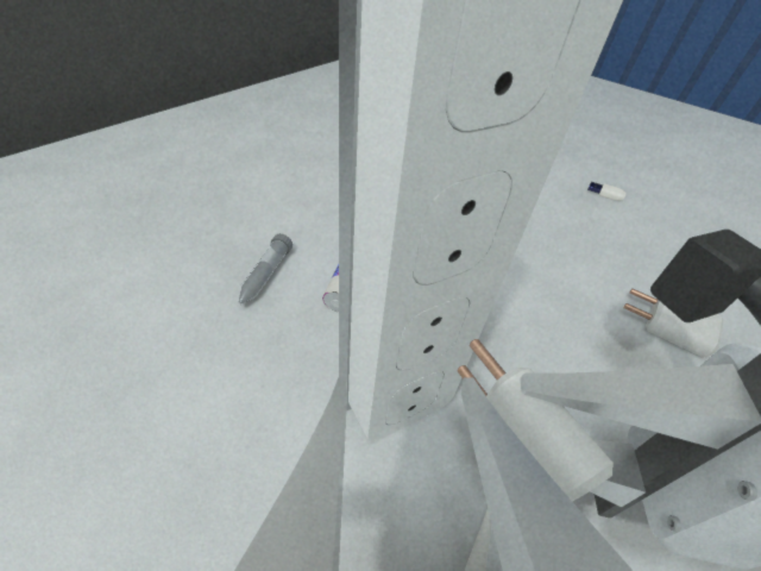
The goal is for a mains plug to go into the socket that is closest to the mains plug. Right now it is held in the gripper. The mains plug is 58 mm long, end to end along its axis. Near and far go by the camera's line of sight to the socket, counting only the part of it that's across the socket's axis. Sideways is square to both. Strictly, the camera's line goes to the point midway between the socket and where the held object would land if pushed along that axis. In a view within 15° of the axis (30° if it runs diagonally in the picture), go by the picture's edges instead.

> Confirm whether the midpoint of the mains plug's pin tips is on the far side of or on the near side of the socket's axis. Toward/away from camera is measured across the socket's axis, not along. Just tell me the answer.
Far side
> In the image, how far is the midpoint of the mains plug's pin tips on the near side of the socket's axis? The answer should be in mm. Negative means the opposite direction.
-4
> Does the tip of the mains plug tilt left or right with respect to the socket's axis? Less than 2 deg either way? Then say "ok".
ok
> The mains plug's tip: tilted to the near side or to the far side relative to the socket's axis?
Near side
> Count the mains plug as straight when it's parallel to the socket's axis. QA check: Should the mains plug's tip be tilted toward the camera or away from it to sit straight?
The tip should be tilted 2° away from the camera.
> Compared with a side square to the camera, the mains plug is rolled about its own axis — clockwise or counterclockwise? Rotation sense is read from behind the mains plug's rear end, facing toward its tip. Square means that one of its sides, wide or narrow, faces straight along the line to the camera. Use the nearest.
Clockwise
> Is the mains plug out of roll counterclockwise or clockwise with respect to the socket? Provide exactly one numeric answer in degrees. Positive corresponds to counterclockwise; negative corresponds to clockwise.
0
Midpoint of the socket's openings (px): (432, 336)
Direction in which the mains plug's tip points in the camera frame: [-0.47, -0.69, 0.55]
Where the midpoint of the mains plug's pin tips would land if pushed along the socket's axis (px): (446, 330)
